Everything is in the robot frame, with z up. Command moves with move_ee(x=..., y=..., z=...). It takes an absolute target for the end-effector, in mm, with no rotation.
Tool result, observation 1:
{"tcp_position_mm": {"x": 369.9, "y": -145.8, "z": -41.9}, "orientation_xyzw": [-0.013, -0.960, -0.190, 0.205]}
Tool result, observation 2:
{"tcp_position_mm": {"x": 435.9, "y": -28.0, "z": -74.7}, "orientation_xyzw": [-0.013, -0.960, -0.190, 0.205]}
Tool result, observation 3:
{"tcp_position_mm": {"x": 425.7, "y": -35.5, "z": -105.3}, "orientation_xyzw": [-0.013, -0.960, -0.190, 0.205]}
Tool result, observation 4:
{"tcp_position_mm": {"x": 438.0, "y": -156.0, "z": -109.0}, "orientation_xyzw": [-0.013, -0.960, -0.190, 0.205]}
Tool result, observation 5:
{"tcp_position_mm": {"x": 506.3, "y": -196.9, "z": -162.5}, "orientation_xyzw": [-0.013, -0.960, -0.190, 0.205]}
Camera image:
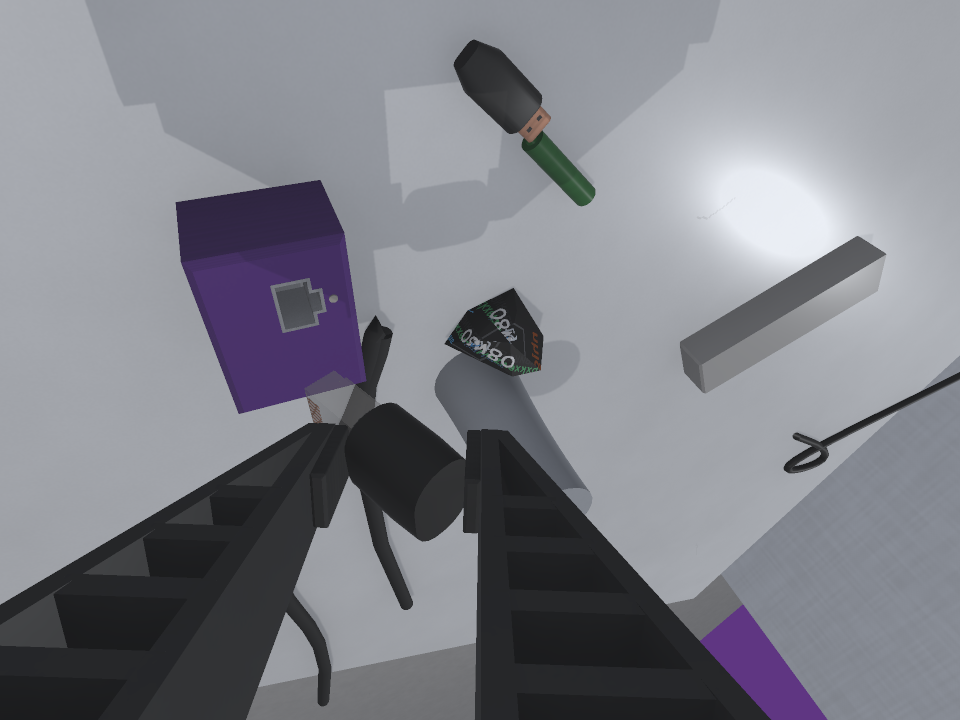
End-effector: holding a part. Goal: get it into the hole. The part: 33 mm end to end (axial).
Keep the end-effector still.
move_ee(x=506.3, y=-196.9, z=-162.5)
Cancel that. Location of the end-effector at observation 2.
{"x": 435.9, "y": -28.0, "z": -74.7}
